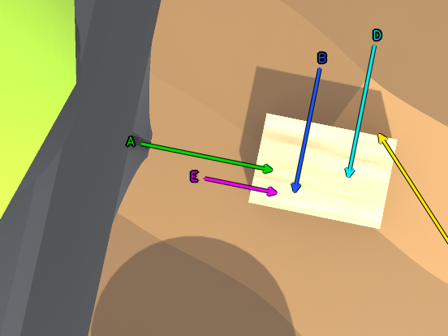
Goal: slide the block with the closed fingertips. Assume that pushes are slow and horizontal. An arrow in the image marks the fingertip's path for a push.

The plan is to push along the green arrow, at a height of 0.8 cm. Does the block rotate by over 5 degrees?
No
